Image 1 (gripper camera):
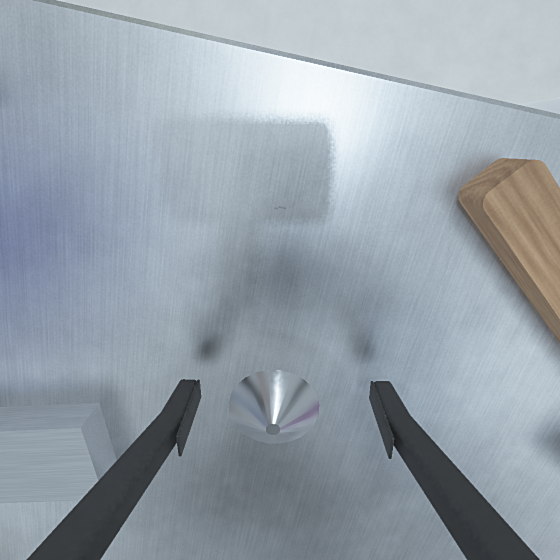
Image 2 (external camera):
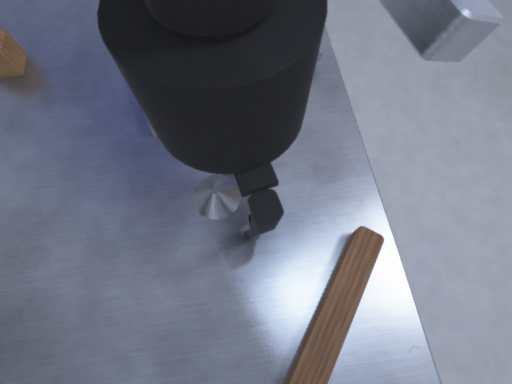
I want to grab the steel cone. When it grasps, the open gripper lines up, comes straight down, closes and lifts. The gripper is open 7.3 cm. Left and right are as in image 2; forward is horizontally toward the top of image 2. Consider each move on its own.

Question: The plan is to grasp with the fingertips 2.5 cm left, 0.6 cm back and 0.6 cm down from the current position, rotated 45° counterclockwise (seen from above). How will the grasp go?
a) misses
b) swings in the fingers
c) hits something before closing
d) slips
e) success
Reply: d

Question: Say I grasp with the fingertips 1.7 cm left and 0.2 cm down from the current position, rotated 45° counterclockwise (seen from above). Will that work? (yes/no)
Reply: no

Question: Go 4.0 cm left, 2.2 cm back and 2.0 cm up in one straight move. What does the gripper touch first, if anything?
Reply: Nothing
